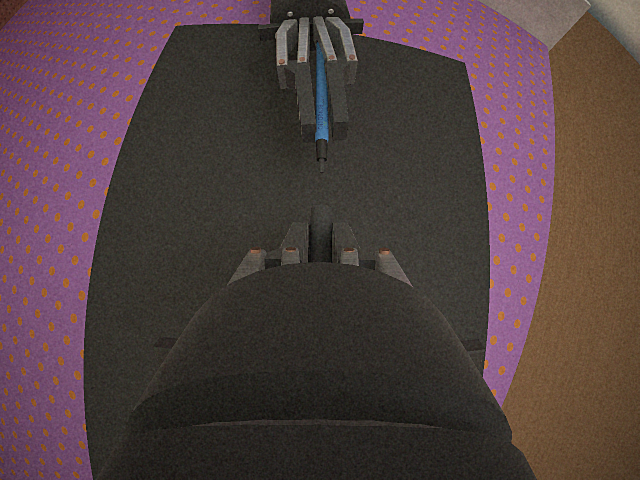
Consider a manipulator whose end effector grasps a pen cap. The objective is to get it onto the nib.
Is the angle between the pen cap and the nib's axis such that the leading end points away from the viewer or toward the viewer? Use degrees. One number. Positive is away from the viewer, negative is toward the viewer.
0

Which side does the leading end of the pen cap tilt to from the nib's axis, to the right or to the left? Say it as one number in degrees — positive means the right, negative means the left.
0
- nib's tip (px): (321, 172)
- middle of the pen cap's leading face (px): (321, 208)
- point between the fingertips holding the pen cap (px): (320, 241)
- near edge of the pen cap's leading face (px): (321, 204)
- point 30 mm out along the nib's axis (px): (321, 217)
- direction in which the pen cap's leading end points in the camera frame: [0.01, -0.98, 0.21]
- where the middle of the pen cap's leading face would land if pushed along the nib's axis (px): (321, 172)
